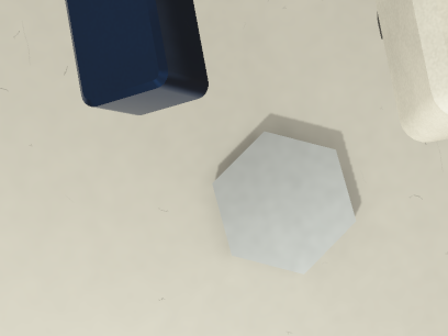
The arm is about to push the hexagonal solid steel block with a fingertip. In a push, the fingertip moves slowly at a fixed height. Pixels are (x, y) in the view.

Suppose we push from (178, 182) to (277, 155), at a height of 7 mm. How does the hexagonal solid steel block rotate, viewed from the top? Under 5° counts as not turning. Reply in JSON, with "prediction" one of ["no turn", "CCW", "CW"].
{"prediction": "CW"}
